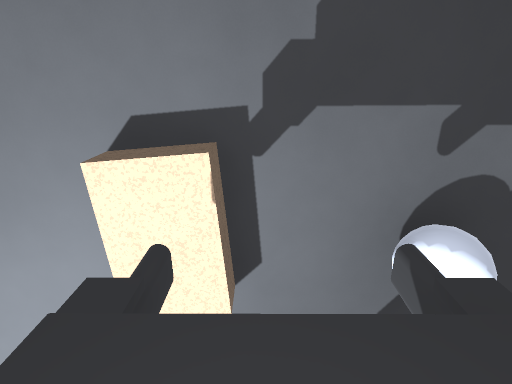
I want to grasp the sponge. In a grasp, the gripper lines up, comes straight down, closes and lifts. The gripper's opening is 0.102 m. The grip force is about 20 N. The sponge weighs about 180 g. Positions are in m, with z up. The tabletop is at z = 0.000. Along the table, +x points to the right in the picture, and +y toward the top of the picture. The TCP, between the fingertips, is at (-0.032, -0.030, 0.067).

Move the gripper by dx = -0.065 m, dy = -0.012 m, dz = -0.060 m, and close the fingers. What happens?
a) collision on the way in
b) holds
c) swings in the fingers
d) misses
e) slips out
b

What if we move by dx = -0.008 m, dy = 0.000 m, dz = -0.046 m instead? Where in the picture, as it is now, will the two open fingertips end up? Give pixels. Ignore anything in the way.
(180, 222) and (348, 222)

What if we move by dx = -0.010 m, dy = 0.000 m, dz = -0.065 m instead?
(184, 210) and (337, 210)

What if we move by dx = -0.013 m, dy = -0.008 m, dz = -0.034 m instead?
(167, 245) and (343, 245)

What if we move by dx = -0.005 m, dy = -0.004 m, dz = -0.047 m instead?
(185, 227) and (351, 226)

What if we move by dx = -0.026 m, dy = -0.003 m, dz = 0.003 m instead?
(115, 275) and (337, 275)

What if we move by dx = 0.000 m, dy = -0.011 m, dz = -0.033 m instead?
(189, 249) and (365, 249)

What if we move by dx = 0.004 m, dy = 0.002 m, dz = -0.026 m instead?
(192, 235) and (380, 235)
